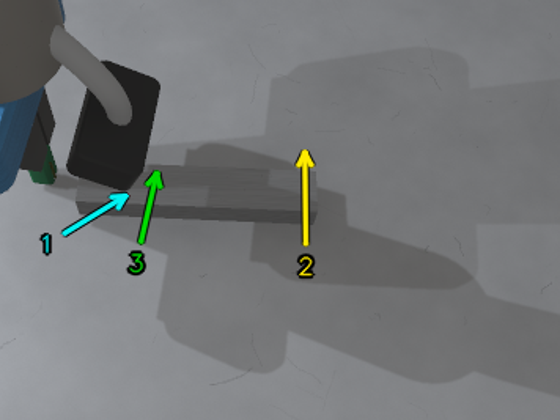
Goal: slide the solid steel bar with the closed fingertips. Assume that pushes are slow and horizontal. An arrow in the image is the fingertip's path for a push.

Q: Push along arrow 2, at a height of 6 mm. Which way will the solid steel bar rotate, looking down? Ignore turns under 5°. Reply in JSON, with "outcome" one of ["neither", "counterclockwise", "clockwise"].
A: {"outcome": "counterclockwise"}
